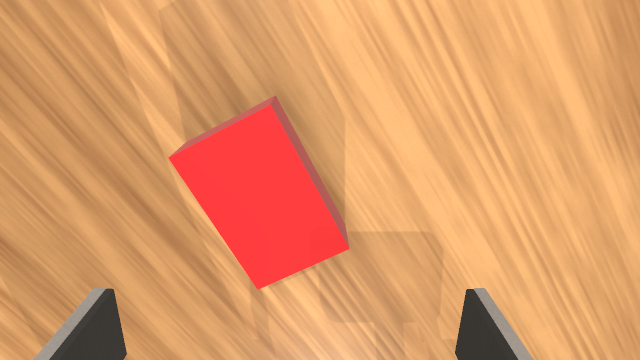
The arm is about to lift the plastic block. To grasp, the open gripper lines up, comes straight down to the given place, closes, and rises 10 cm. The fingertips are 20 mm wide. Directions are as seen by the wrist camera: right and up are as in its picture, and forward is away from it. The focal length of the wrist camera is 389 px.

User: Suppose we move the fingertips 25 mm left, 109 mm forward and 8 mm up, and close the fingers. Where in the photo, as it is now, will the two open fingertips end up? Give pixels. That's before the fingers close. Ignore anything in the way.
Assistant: (178, 231) and (339, 232)

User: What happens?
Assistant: A finger hits the plastic block on the way in.

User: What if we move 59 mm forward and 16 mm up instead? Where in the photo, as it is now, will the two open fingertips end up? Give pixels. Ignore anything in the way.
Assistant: (197, 227) and (407, 228)

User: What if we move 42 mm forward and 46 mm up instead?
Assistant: (181, 149) and (417, 151)

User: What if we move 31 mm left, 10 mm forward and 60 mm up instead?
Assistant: (26, 88) and (336, 93)

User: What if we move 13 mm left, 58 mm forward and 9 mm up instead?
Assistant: (163, 246) and (375, 247)
